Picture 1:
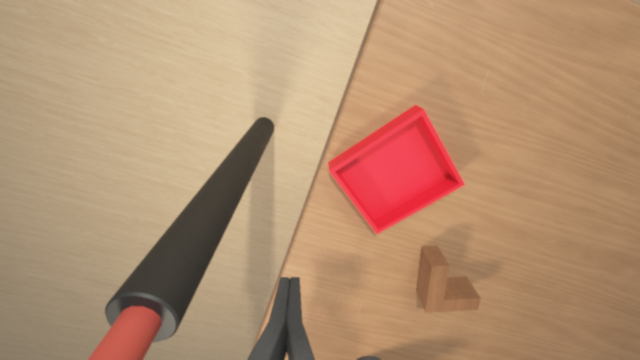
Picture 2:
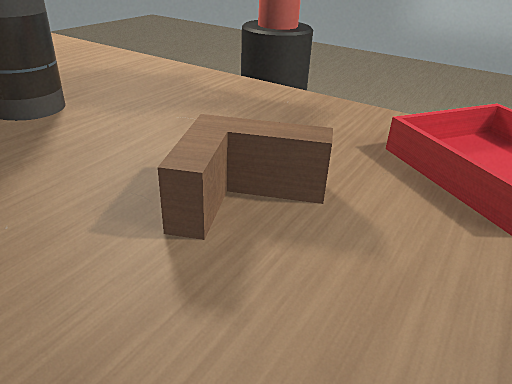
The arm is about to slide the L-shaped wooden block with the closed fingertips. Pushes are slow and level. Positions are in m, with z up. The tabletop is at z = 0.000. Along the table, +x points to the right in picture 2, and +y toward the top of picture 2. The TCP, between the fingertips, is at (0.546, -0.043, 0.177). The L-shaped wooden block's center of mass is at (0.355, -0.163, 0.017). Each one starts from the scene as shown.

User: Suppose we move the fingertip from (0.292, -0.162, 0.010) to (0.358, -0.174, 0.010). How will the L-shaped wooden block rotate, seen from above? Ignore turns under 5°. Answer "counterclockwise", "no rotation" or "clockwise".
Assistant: counterclockwise

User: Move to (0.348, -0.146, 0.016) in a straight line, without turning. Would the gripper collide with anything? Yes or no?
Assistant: Yes

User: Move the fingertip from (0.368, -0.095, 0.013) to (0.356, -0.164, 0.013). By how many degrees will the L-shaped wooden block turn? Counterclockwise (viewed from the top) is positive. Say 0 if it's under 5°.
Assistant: 0

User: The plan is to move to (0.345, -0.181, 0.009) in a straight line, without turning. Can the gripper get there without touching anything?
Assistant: No.

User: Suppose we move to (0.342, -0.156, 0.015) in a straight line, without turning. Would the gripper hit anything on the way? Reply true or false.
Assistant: true

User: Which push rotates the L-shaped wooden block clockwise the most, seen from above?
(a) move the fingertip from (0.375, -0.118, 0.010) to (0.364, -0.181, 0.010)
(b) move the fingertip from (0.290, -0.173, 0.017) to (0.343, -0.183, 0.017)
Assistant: (a)

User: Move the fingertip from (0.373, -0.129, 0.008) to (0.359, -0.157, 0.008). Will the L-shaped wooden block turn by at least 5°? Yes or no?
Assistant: No

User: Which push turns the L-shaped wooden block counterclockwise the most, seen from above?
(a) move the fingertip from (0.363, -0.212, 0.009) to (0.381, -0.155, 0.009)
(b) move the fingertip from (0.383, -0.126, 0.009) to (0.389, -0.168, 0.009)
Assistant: (a)

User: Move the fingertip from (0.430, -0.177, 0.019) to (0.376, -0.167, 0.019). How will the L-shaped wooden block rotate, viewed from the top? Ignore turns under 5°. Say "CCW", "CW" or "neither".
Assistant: neither

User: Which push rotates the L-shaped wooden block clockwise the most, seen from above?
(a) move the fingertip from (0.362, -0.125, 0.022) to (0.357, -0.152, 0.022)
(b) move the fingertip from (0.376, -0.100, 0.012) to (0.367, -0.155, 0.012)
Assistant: (b)

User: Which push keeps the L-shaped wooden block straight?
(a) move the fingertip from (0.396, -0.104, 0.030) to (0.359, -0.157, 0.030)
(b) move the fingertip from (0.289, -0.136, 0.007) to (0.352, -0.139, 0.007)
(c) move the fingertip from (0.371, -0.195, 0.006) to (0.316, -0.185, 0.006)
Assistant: (a)

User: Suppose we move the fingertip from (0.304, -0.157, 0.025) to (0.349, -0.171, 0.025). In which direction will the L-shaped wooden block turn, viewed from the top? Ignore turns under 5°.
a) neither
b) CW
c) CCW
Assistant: c
